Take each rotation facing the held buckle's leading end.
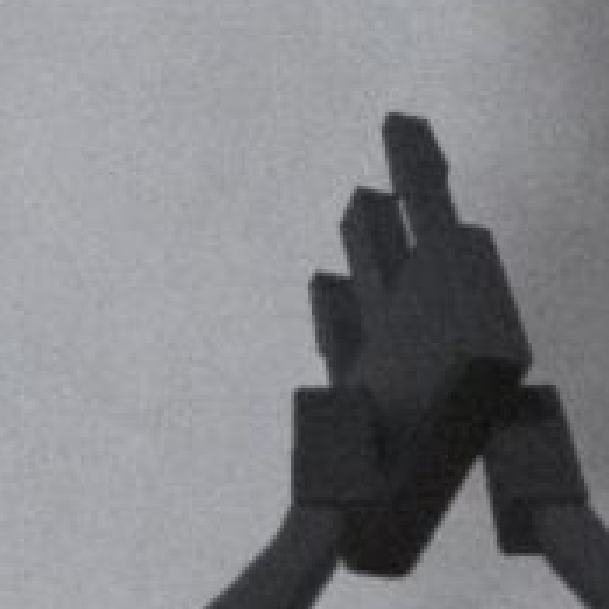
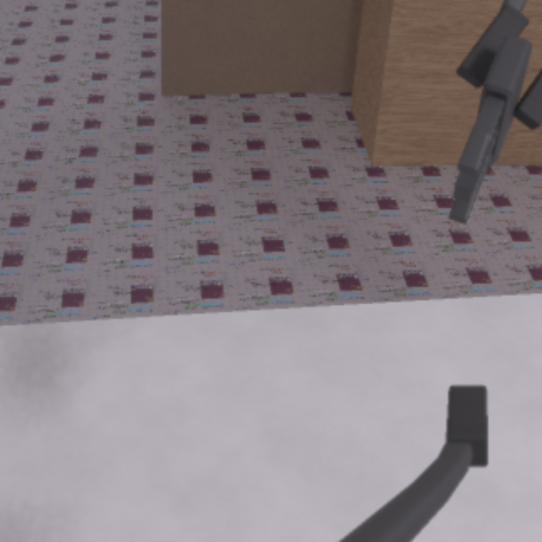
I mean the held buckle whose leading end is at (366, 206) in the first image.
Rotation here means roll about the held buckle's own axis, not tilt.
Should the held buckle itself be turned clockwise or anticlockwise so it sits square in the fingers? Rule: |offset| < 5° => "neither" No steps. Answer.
Clockwise
